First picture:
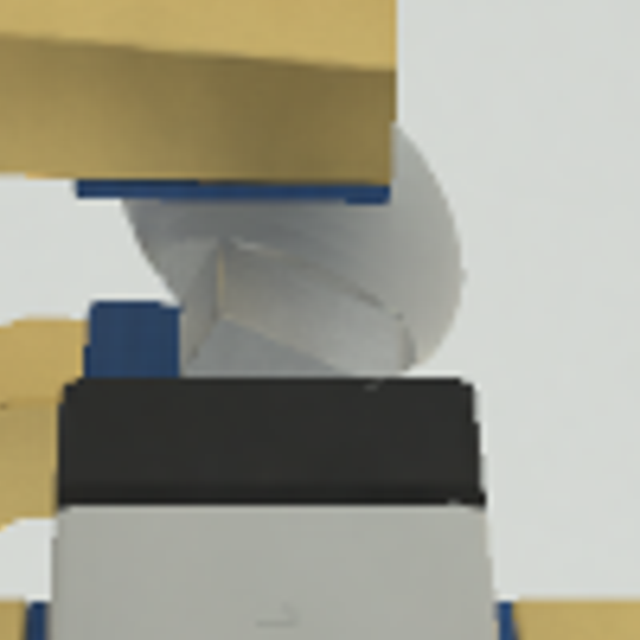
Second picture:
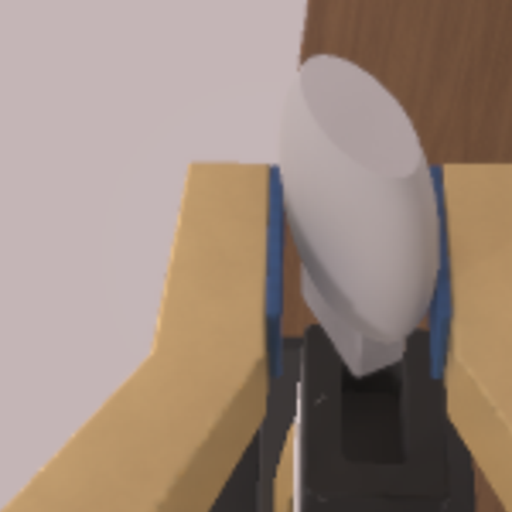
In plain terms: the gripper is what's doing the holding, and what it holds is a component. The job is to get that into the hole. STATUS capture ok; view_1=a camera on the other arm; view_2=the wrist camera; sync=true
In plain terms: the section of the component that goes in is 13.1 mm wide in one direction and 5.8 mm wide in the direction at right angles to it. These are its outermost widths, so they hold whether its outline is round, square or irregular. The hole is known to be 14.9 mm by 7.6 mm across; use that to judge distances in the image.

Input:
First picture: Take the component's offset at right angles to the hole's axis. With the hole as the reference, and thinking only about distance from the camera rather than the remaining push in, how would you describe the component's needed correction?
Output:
Closer to the camera

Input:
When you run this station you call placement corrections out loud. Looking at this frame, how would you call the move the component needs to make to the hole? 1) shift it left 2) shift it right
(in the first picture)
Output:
1

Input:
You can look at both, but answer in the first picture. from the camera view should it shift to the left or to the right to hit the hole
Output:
to the left

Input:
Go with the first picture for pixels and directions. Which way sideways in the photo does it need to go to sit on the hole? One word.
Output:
left

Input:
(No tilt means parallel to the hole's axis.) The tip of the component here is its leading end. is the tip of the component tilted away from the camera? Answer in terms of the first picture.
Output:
no

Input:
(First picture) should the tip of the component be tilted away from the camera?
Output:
yes
